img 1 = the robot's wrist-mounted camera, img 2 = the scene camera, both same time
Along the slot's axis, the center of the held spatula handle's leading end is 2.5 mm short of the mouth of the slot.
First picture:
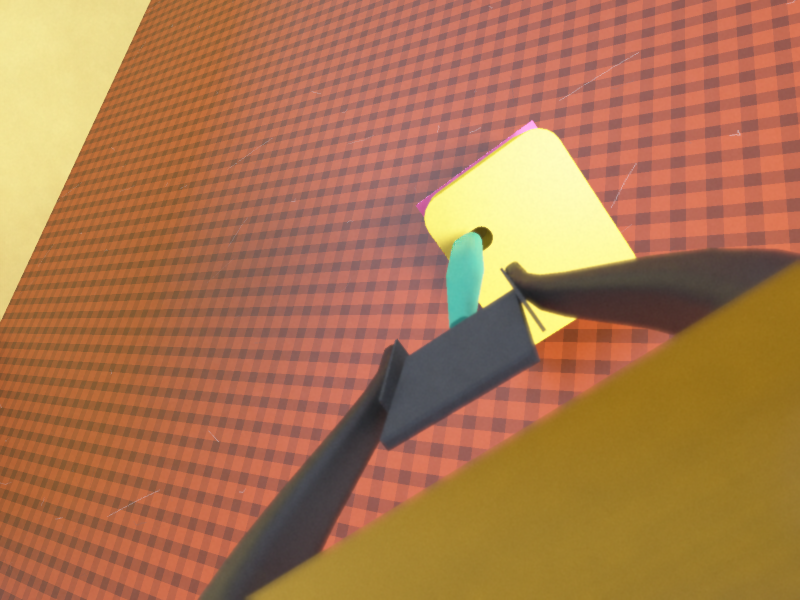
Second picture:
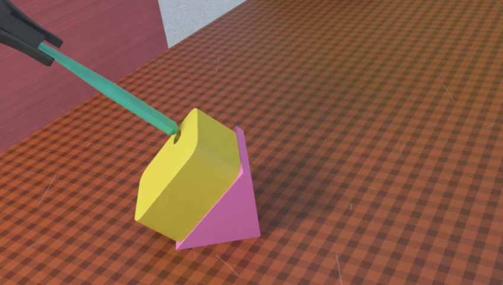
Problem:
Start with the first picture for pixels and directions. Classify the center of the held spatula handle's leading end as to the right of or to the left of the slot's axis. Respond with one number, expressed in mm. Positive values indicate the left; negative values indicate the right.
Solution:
4.4

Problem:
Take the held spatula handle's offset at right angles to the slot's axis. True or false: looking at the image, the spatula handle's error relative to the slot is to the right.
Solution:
False

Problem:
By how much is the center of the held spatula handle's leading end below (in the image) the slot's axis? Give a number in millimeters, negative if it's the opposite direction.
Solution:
1.1

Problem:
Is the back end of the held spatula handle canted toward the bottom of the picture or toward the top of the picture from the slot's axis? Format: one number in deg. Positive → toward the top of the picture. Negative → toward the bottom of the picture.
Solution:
-1.7

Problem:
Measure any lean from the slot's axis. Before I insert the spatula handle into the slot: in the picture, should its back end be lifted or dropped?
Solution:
Lifted

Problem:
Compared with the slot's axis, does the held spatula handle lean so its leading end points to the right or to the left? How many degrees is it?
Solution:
2.6° right

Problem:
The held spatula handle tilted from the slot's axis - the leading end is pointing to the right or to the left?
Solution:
Right
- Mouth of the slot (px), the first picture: (477, 240)
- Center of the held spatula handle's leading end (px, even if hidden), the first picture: (467, 244)
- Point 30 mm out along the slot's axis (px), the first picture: (481, 251)
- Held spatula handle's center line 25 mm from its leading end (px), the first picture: (466, 254)
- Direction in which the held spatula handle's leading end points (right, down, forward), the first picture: [0.13, -0.27, 0.96]
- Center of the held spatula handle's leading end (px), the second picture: (176, 131)
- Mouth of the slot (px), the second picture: (177, 137)
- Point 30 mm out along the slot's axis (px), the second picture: (143, 117)
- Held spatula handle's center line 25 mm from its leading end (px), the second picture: (148, 113)
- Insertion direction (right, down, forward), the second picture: [0.79, 0.49, 0.37]
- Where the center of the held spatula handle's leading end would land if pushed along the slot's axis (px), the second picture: (178, 132)
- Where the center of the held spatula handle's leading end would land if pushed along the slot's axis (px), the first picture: (466, 243)
